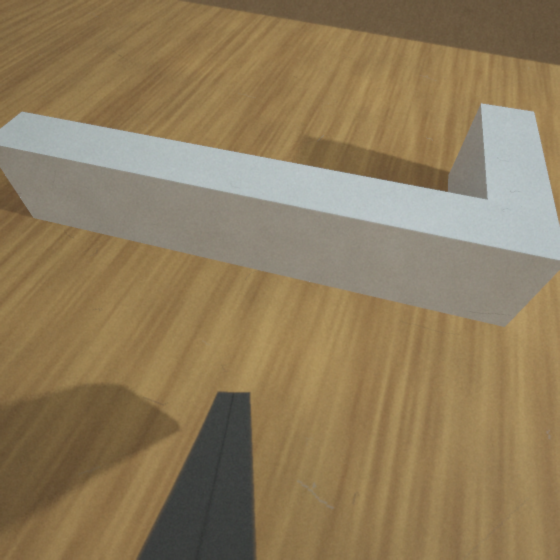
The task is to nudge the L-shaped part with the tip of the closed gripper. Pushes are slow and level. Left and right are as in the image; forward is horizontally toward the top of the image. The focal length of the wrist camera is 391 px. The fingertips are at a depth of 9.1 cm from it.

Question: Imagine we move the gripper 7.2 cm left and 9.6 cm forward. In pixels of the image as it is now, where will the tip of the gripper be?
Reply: (61, 152)

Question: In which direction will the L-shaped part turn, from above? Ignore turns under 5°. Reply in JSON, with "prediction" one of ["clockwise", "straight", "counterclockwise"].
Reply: {"prediction": "clockwise"}

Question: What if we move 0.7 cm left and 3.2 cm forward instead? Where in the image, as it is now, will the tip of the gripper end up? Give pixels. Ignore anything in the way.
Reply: (216, 296)

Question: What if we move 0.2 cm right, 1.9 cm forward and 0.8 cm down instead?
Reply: (249, 353)

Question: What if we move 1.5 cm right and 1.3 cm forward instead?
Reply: (296, 361)
